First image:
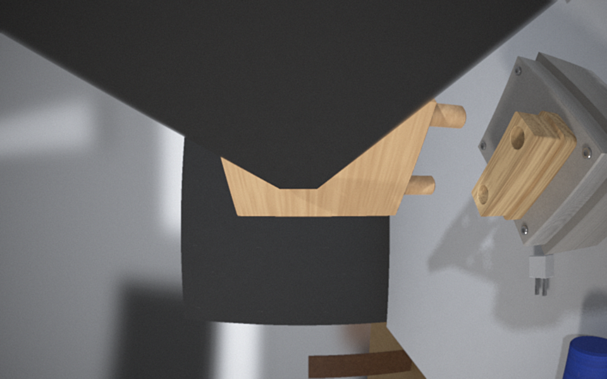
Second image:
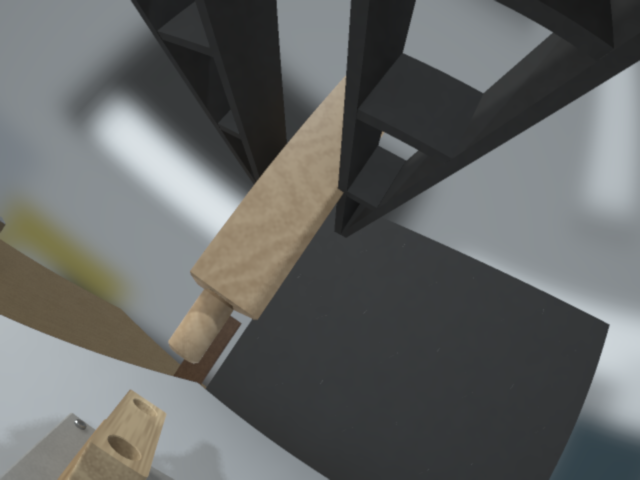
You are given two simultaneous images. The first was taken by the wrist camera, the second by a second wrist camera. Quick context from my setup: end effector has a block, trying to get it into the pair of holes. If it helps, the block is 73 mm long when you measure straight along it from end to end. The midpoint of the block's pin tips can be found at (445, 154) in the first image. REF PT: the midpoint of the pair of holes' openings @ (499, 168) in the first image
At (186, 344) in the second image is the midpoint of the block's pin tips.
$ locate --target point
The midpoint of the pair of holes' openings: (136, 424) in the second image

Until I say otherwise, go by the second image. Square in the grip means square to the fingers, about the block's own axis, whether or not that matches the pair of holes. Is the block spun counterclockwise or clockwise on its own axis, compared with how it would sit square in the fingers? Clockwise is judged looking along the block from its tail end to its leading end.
counterclockwise

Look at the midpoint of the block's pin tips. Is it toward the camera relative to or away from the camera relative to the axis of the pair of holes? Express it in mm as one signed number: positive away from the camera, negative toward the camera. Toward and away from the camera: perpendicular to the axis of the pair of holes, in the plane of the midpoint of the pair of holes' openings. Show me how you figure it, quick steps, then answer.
The second image: leading end at (186, 344), pair of holes at (136, 424)
The first image: leading end at (445, 154), pair of holes at (499, 168)
Let g be the gap along the axis, d the offset away from the second image's camera, and s the offset to the right in the second image
s ≈ -0.5 mm
In the second image it looks 22.9 mm out along the axis: 0.92 g + 0.39 d = 22.9
In the first image it looks -4.2 mm across the axis (down is positive): 0.68 d - 0.73 s = -4.2
Solving: g = 27.7 mm, d = -6.7 mm
Answer: -6.7

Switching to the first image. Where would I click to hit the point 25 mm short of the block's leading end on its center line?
(376, 152)

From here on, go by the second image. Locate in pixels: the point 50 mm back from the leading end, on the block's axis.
(300, 182)

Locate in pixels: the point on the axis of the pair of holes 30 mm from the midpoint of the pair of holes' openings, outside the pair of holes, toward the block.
(194, 334)

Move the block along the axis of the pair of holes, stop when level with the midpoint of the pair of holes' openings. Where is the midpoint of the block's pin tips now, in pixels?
(129, 431)

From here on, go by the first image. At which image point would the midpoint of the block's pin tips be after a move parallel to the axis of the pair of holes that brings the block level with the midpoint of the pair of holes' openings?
(507, 157)

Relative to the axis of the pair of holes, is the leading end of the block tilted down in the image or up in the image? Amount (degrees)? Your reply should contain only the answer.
0 deg
